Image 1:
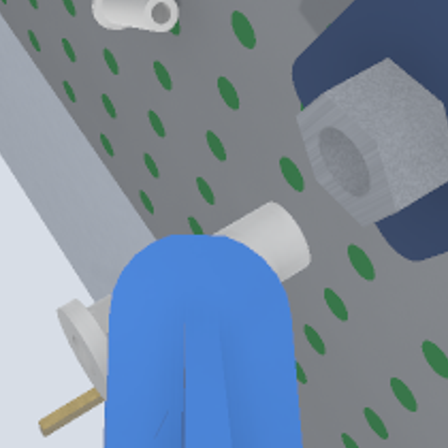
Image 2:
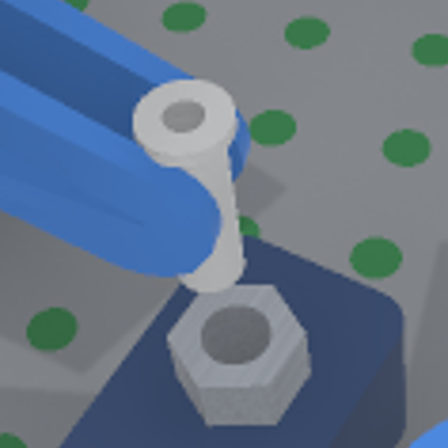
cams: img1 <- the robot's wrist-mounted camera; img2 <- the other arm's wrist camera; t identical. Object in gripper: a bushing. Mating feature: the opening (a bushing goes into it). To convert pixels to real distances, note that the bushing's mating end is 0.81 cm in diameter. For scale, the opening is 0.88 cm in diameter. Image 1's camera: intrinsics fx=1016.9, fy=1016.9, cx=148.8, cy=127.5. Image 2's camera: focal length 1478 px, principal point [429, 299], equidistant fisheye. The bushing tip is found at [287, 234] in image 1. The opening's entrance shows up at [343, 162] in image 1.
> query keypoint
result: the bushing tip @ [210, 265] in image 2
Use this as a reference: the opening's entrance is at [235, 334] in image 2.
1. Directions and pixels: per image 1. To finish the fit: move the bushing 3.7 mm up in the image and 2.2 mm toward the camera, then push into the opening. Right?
Yes. It's already straight, so go ahead.
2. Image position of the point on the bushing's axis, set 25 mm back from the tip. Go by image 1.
[91, 350]
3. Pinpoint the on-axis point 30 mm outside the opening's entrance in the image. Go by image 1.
[114, 293]
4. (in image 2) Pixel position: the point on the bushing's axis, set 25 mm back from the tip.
[184, 122]
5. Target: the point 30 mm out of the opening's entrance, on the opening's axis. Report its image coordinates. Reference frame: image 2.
[205, 179]
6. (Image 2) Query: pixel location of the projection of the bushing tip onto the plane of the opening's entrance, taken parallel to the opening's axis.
[219, 310]
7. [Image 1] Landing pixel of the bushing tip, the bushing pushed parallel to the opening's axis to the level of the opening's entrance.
[353, 195]
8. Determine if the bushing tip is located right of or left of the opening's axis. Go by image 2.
left
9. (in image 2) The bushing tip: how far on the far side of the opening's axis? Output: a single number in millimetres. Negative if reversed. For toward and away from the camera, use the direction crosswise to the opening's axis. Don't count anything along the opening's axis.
4.1
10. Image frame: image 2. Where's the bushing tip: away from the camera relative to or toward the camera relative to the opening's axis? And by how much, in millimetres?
away, 4.1 mm
